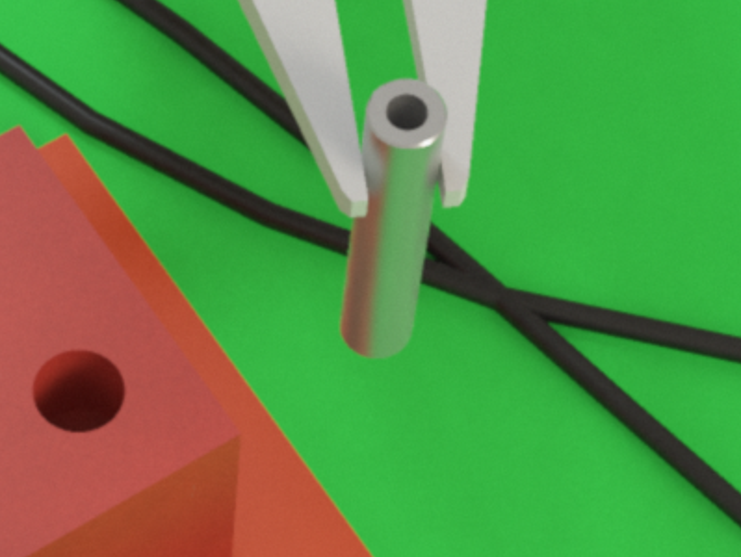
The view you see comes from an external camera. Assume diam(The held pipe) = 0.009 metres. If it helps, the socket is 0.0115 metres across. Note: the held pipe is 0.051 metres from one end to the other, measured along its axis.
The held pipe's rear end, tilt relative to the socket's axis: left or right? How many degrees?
0°

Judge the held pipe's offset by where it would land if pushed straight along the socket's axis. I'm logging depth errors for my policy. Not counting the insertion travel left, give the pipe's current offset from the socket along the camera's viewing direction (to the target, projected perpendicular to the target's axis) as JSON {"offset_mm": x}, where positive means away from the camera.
{"offset_mm": 9.5}

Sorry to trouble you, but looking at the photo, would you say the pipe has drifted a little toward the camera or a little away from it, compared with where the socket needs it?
away

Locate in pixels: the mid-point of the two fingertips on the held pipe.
[405, 203]

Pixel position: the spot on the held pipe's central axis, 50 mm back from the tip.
[406, 116]

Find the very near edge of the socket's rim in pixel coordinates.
[75, 432]

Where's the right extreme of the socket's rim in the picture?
[125, 393]

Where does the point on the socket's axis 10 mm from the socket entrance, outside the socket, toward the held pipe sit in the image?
[78, 354]

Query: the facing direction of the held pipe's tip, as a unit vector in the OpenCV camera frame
[0.00, 0.42, 0.91]

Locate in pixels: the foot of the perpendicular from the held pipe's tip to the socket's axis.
[78, 376]

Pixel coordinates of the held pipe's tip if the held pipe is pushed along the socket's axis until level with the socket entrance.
[373, 341]

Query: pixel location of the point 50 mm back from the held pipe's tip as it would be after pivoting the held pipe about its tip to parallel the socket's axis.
[406, 116]

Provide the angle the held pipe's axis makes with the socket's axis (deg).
0°
